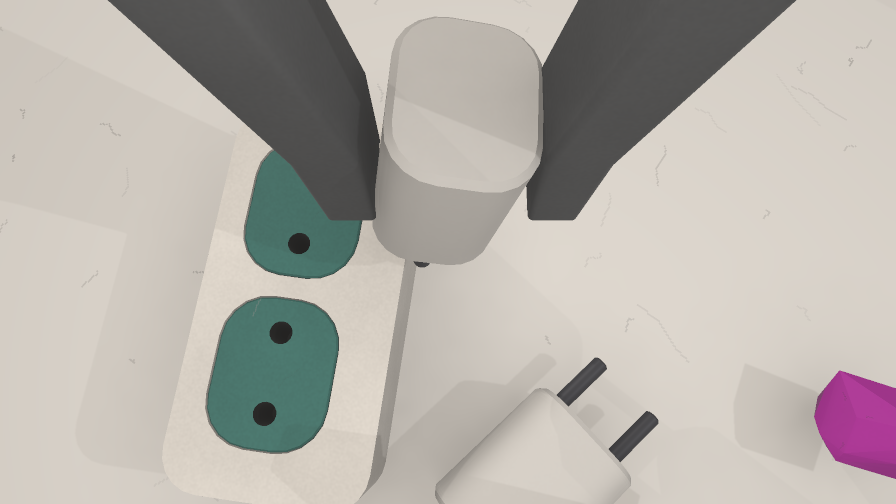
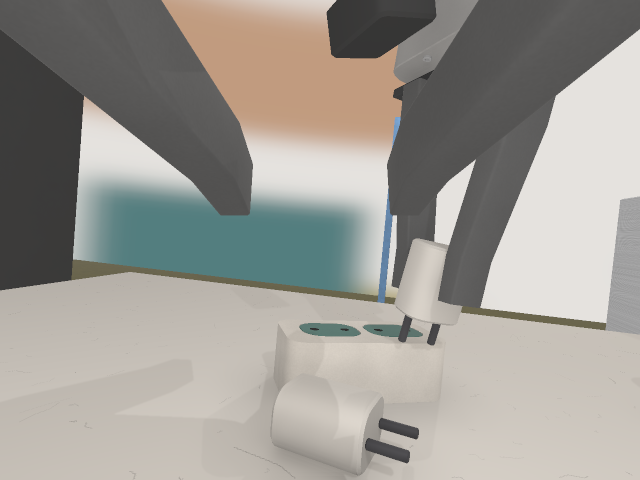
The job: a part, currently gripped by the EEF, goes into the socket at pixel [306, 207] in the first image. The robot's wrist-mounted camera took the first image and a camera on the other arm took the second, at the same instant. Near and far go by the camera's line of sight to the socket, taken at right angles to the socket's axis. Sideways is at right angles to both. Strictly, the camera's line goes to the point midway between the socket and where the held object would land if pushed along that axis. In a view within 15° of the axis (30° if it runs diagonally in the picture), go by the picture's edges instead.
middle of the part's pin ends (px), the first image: x=424, y=223
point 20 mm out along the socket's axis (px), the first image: x=285, y=178
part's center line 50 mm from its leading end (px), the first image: x=462, y=114
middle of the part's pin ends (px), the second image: x=416, y=342
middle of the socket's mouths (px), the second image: x=392, y=330
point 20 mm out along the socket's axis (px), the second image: x=395, y=298
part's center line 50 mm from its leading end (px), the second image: x=442, y=256
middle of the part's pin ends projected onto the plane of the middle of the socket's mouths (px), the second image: x=415, y=345
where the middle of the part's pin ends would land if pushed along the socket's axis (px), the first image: x=425, y=225
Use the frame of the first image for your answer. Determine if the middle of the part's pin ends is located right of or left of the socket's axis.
right
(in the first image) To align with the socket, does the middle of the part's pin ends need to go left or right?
left
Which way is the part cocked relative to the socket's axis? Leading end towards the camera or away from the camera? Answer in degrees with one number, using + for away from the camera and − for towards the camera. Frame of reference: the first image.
-1
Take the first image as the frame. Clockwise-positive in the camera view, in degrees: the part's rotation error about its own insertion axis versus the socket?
-4°
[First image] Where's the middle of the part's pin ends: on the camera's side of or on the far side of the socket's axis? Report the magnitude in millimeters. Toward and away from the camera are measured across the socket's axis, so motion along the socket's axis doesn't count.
camera's side, 16.9 mm
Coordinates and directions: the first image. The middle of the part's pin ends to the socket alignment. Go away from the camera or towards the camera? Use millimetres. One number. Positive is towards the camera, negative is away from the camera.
-16.9
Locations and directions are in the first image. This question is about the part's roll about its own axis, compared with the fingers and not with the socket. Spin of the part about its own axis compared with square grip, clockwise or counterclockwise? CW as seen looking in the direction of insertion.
clockwise
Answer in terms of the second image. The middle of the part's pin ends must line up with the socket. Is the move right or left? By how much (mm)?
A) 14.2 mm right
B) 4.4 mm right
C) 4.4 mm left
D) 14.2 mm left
D
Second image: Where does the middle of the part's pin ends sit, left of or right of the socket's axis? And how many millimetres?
right, 14.2 mm
